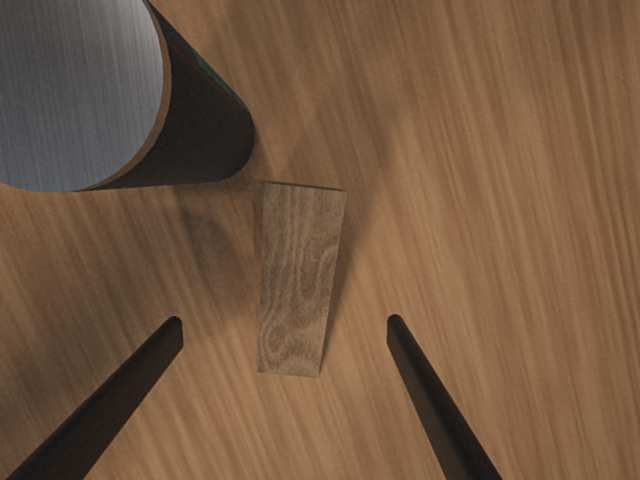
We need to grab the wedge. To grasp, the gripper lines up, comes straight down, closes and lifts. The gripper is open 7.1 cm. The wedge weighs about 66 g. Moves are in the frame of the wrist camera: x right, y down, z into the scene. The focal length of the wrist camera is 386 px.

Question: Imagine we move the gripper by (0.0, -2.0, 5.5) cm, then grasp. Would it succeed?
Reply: No

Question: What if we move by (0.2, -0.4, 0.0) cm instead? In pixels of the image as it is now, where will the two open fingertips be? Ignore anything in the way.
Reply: (190, 320) and (393, 318)

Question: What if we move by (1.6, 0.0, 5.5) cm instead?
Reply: (255, 306) and (399, 304)

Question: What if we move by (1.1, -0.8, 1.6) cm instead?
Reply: (224, 303) and (406, 302)

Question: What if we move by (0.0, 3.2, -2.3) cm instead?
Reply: (155, 463) and (399, 459)

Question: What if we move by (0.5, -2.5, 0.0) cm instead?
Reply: (197, 262) and (400, 261)

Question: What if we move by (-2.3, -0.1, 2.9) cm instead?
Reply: (153, 314) and (320, 313)

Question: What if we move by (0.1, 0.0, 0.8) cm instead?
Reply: (193, 328) and (384, 326)

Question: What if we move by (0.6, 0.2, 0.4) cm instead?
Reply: (203, 334) and (399, 332)
